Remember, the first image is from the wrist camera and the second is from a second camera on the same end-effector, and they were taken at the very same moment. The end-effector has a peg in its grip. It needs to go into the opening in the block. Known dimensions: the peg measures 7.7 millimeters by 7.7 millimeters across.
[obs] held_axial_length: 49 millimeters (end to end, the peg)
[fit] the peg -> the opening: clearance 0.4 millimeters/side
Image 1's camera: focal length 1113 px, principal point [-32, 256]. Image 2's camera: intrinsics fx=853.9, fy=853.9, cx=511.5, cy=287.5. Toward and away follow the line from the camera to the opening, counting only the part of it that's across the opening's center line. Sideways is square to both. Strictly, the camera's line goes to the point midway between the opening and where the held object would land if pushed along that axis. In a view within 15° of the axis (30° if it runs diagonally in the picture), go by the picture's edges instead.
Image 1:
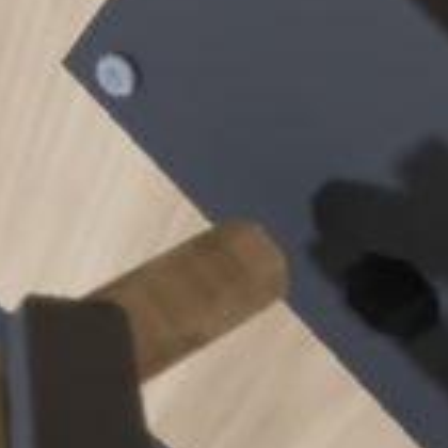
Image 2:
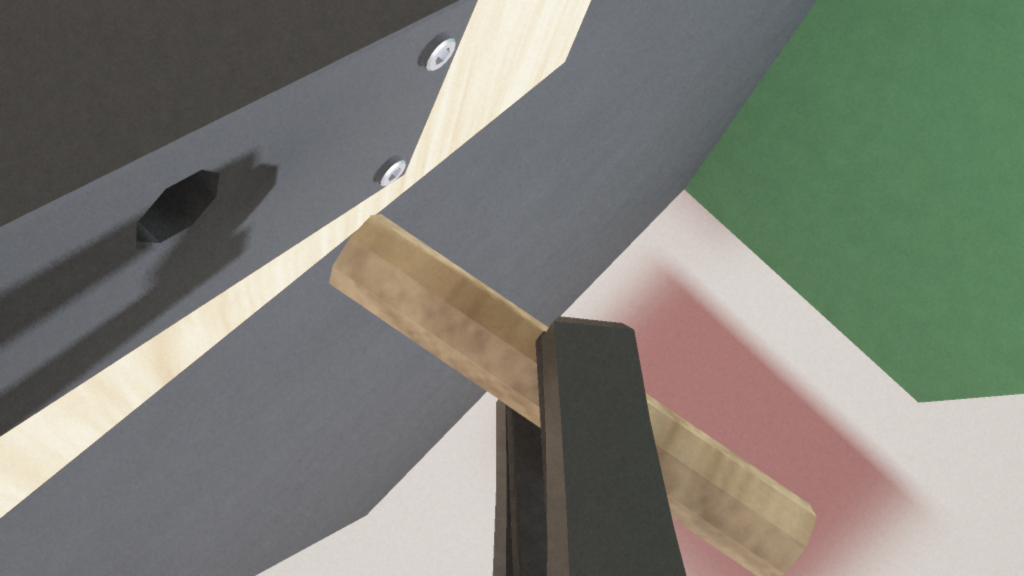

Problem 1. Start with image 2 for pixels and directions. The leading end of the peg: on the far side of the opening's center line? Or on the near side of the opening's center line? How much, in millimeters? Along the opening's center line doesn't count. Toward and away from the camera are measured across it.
Far side, 7 mm
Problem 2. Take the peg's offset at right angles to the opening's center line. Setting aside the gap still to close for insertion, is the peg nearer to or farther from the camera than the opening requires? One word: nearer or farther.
farther
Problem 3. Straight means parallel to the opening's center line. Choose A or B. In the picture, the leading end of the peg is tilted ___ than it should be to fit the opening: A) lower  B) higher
A
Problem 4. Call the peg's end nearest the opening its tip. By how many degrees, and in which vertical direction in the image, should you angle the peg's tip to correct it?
10° up
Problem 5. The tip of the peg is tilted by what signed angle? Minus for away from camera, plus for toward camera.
+3°
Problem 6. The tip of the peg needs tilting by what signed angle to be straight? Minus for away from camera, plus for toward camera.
-3°
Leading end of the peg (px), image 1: [248, 263]
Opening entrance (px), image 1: [387, 300]
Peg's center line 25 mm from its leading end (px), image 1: [17, 395]
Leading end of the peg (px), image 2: [355, 248]
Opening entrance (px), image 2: [182, 210]
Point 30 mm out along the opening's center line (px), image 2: [423, 454]
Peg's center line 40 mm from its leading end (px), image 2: [707, 487]
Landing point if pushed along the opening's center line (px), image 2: [274, 169]
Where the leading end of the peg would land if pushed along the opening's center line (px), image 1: [314, 200]
